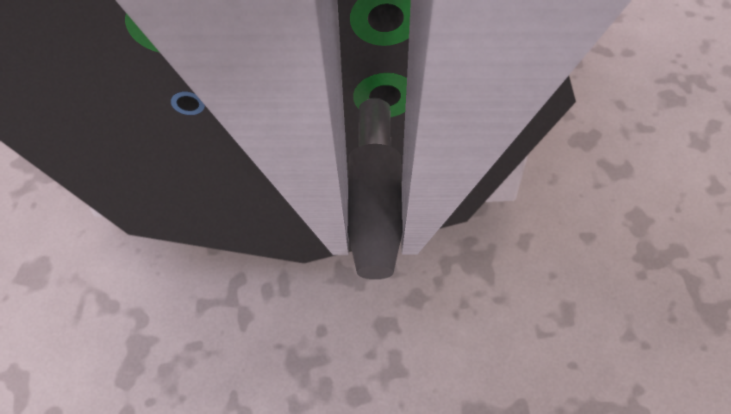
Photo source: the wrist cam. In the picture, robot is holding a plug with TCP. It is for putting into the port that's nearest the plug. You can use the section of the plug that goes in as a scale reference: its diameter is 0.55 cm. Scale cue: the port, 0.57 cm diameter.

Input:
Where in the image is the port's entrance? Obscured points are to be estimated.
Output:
(385, 96)
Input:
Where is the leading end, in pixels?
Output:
(374, 104)
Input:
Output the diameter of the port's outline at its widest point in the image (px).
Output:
32 px
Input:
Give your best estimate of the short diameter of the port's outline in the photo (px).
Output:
22 px
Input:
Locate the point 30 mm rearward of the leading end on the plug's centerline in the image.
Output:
(375, 261)
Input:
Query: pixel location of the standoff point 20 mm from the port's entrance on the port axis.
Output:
(391, 185)
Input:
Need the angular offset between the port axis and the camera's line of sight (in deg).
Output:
46°
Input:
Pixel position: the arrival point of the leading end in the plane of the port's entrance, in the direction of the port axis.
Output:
(373, 94)
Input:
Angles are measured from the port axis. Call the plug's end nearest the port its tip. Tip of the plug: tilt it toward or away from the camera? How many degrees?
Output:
Away, 7°
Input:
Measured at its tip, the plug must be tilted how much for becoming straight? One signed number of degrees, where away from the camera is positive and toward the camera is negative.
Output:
+7°
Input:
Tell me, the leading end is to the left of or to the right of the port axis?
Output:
Left
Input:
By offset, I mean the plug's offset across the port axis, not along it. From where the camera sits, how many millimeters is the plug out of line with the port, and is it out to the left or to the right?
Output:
1.9 mm, to the left
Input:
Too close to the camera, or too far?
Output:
Too close.
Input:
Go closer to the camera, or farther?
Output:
Farther.
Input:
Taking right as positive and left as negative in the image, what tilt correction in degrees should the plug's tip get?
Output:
-3°
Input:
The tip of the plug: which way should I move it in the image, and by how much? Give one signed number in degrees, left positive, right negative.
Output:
3°
